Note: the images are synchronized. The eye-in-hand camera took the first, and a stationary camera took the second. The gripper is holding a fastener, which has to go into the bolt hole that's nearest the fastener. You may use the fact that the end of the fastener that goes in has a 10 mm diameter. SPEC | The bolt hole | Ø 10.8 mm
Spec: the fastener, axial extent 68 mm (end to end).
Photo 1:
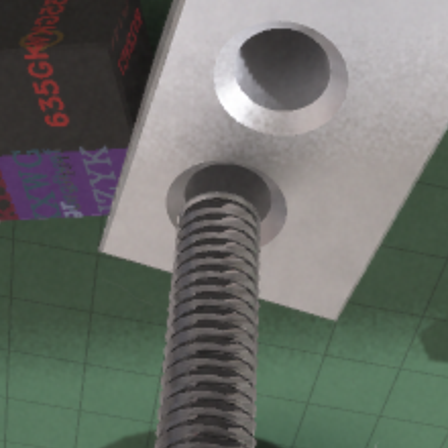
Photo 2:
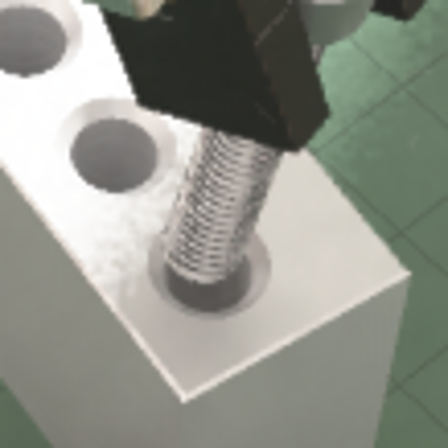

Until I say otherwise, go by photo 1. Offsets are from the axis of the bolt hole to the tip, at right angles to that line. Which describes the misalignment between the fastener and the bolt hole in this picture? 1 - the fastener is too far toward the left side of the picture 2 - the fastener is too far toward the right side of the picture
1
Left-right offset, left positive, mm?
0.7 mm
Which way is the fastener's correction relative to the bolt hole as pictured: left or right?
Right
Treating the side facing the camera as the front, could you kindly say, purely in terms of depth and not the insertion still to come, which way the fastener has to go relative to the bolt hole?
Toward the back
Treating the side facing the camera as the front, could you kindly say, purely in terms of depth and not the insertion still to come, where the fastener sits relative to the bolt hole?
In front of it
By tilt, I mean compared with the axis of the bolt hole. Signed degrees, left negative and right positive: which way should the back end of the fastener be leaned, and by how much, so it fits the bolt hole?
-4.2°
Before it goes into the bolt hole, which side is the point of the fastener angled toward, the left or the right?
It's angled toward the left.
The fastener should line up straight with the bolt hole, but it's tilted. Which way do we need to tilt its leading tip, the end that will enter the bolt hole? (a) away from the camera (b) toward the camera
a
